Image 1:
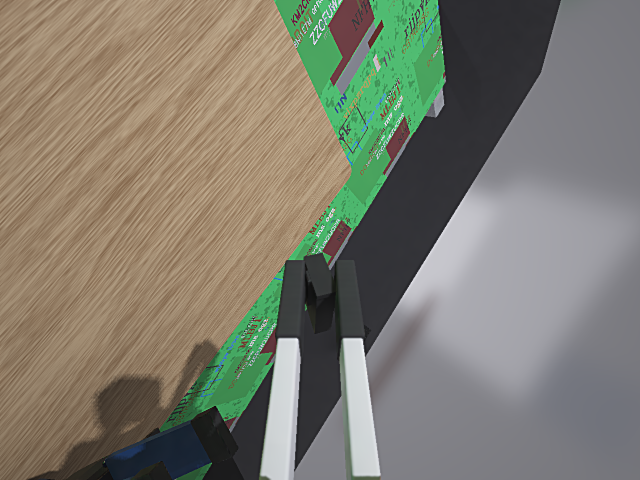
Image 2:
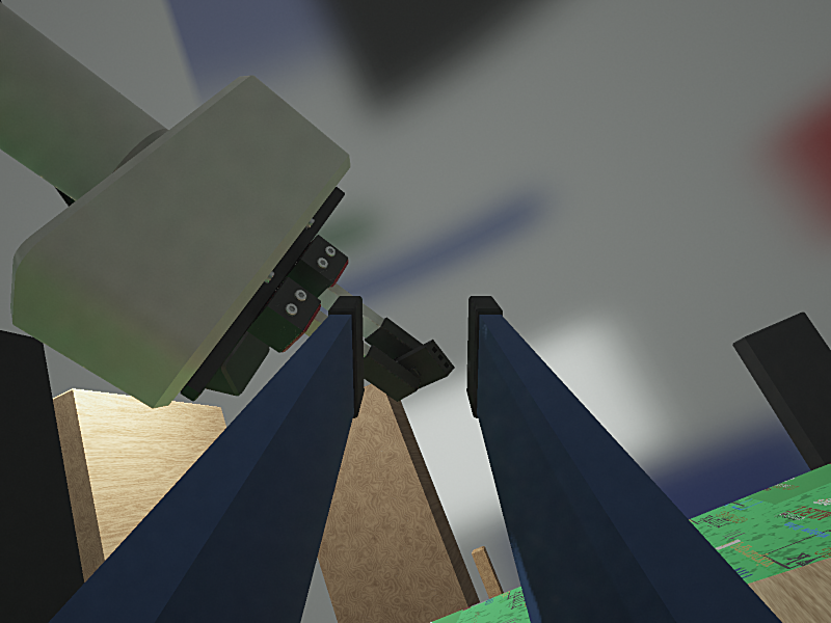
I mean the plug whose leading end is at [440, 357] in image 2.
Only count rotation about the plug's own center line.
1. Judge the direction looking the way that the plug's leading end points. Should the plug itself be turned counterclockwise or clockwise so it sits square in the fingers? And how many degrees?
Clockwise, 17.1 degrees
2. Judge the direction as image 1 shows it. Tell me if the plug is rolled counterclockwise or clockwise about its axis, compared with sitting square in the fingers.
Counterclockwise
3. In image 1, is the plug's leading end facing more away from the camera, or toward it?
Away
